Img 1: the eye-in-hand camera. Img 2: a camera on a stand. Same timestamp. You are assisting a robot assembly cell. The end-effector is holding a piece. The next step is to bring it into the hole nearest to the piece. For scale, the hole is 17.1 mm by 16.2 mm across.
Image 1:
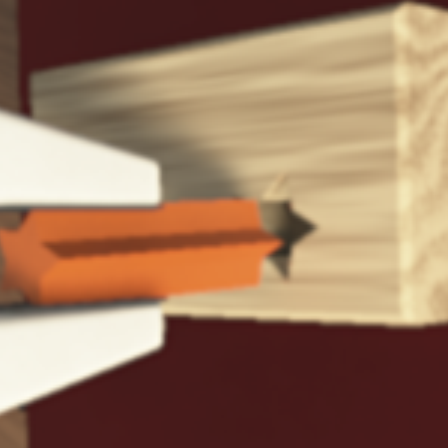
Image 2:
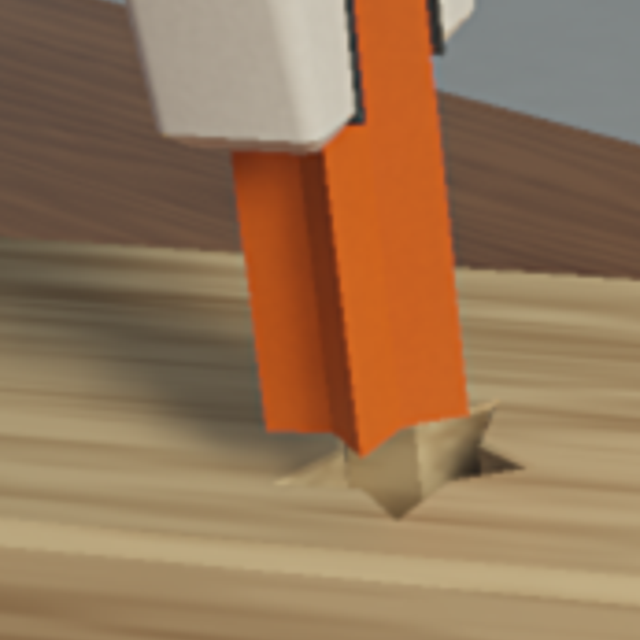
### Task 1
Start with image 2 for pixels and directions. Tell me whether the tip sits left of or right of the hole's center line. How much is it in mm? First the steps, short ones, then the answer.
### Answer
Tip at (371, 407), hole at (409, 455)
Gap along the axis ≈ 4.7 mm
Pushed straight in, it lands at (377, 469)
Its miss has a component of 32.5 px left
Scale that way ≈ 14.67 px/mm
Offset = 32.5 / 14.67 = 2.2 mm
Answer: 2.2 mm left
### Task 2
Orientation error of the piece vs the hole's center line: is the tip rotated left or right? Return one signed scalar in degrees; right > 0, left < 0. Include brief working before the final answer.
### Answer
Tip at (371, 407)
10 mm back along its center line: (355, 276)
If it were straight, that would be at (357, 274)
The difference has a component of 2.1 px left
At about 15.08 px/mm, that's 2.1 / 15.08 = 0.1 mm
Its tail end leans asin(0.1 / 10) = 1° that way, so its tip points right
Answer: 1
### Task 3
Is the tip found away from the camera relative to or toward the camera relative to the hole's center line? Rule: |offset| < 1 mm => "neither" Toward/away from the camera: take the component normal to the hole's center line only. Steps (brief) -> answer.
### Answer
Image 2: tip at (371, 407), hole at (409, 455)
Image 1: tip at (246, 242), hole at (271, 228)
Let g be the gap along the axis, d the offset away from image 2's camera, and s the offset to the right in image 2
s ≈ -2.2 mm
In image 2 it looks 3.6 mm out along the axis: 0.89 g + 0.45 d = 3.6
In image 1 it looks 2.3 mm across the axis (down is positive): -0.9 d - 0.44 s = 2.3
Solving: g = 4.8 mm, d = -1.5 mm
Answer: Toward
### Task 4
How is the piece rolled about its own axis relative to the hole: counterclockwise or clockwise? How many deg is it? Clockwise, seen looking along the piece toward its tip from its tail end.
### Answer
0°
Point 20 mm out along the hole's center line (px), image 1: (187, 229)
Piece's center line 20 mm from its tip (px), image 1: (159, 249)
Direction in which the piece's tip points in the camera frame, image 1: [0.73, -0.05, 0.68]
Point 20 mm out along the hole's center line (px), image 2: (383, 190)
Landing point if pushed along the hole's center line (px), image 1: (265, 242)
